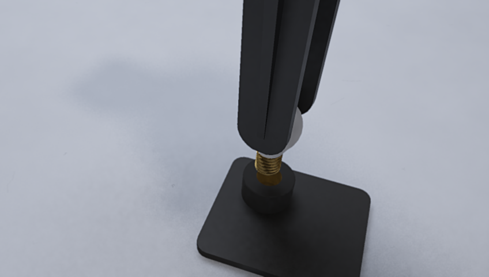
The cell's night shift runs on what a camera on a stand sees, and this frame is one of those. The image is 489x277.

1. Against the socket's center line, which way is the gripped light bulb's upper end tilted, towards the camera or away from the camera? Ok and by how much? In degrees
0 degrees
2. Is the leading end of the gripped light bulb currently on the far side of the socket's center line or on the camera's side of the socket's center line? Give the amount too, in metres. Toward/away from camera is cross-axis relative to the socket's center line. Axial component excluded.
camera's side, 0.0050 m
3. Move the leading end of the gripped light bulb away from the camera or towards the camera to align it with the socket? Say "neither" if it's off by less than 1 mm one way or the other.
away
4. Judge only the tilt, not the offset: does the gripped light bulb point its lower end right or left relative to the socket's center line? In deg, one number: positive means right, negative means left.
0
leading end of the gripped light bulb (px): (267, 166)
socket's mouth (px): (269, 176)
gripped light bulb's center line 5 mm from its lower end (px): (268, 159)
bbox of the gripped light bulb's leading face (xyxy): [255, 157, 279, 175]
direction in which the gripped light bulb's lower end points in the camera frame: [-0.06, 0.71, 0.70]
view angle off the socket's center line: 41 degrees
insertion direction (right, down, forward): [-0.06, 0.71, 0.70]
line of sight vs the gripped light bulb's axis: 43 degrees
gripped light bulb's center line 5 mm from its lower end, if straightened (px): (268, 159)
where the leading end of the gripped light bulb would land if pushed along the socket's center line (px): (265, 183)
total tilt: 0 degrees
